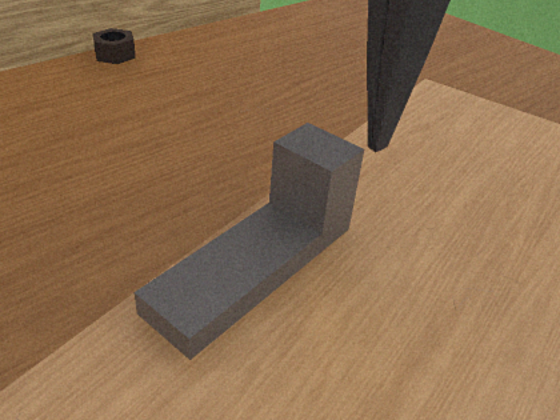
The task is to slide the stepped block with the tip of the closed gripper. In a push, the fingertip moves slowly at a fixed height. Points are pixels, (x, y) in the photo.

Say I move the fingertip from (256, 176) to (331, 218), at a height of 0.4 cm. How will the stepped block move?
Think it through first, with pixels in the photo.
In the photo, it goes mostly right.
The center of mass is at (277, 225). Projected to the push's height, it's at (276, 244).
The push's line passes above the center of mass.
Pushing right, above the center of mass, turns it clockwise.
Answer: It slides, and turns clockwise by about 30° (seen from above).
